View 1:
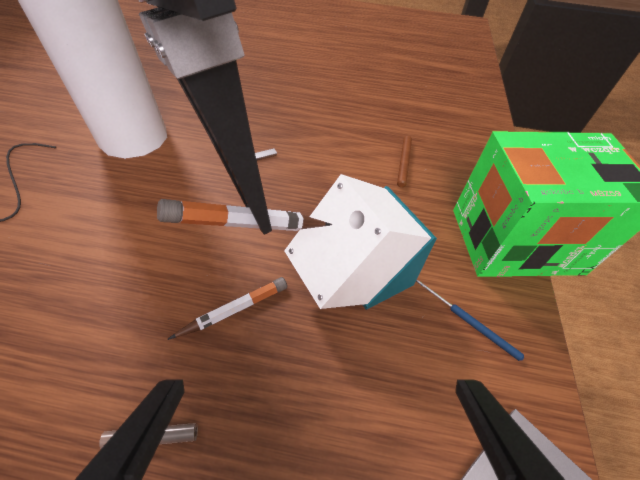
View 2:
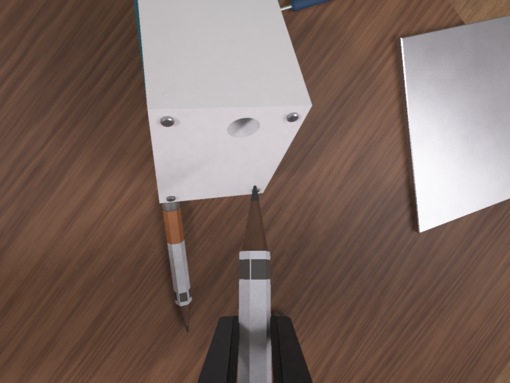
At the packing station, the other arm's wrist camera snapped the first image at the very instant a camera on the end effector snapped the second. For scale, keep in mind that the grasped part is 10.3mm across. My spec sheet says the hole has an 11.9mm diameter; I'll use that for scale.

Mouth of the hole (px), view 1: (356, 219)
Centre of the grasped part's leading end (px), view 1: (331, 224)
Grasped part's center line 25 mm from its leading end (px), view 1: (294, 221)
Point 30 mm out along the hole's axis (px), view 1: (325, 213)
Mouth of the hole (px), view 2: (243, 128)
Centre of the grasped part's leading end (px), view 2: (254, 185)
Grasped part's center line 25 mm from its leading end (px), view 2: (254, 259)
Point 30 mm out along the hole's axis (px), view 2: (260, 206)
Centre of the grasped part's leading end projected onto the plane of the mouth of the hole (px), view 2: (244, 137)
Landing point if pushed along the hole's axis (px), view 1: (352, 227)
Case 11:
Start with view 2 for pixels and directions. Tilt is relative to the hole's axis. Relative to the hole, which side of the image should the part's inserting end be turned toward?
Left
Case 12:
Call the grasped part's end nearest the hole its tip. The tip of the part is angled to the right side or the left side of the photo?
It is angled to the right side.
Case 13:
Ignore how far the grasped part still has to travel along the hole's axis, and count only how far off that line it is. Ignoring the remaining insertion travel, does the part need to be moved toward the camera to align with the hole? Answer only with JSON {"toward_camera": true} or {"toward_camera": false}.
{"toward_camera": true}
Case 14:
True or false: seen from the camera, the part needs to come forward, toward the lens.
True
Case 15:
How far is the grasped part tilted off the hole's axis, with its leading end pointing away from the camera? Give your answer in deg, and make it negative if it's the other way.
-8
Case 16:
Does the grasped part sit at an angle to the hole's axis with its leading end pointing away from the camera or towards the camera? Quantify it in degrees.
8° towards
